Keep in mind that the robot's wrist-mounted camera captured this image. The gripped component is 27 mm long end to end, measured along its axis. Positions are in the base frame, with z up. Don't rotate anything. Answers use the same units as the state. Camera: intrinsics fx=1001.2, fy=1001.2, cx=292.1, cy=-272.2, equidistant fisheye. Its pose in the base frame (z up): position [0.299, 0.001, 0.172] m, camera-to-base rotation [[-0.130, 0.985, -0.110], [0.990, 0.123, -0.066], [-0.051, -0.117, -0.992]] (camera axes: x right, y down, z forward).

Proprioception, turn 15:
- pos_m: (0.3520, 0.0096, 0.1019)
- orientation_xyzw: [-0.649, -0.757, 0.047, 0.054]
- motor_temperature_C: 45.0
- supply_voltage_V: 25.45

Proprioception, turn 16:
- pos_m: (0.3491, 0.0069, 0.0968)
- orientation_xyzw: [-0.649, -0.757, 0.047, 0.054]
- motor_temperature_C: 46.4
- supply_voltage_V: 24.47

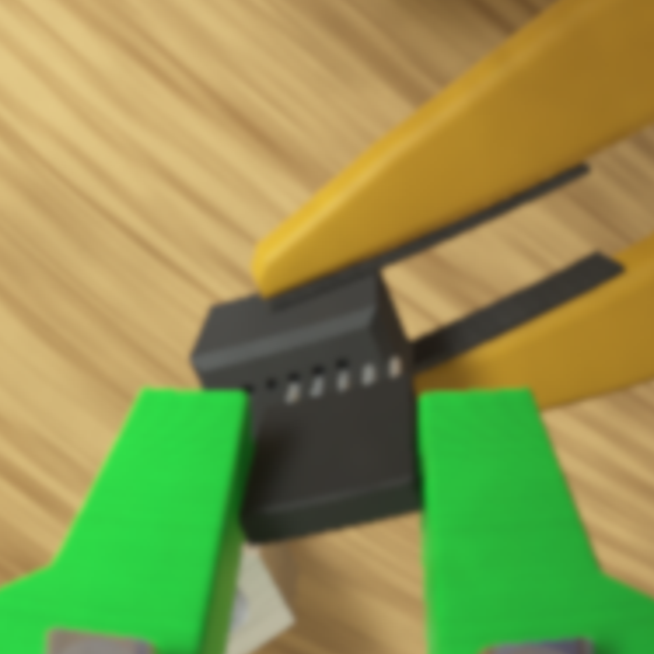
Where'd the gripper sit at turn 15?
(0.3520, 0.0096, 0.1019)
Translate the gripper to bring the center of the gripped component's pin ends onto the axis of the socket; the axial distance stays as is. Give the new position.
(0.3513, 0.0021, 0.0967)
